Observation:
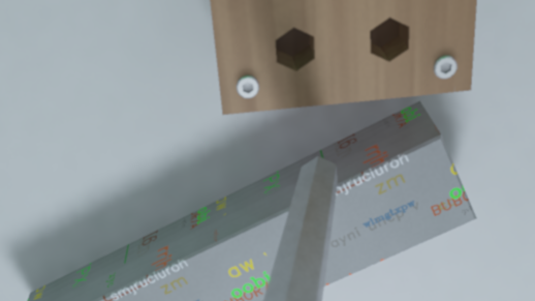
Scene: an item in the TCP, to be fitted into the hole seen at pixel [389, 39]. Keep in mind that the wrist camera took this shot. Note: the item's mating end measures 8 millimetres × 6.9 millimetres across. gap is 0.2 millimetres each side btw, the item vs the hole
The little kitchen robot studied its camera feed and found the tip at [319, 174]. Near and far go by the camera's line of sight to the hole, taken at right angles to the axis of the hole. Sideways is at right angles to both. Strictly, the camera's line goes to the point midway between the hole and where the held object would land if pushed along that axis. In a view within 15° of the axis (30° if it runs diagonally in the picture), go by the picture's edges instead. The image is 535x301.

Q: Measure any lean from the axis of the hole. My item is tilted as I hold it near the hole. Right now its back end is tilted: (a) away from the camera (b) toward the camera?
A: b

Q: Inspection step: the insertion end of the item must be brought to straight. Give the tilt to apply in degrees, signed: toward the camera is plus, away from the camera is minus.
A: 12°

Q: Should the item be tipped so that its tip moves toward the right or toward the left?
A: Its tip should move toward the left.

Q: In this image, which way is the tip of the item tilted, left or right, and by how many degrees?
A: Right, 6 degrees
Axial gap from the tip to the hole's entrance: 4.7 mm
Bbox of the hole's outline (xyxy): [369, 18, 409, 61]
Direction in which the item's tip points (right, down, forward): [0.16, -0.39, 0.91]
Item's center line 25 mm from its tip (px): [310, 217]

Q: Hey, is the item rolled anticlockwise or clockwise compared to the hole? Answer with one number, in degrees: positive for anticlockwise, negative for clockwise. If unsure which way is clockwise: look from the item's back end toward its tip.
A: 1

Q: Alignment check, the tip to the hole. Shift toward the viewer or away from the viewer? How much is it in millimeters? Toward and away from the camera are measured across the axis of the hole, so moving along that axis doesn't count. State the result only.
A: 17.8 mm toward
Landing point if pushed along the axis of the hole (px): [317, 164]

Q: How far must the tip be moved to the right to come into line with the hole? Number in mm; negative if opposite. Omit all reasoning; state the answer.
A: 22.1

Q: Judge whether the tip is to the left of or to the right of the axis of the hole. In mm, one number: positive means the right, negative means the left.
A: -22.1
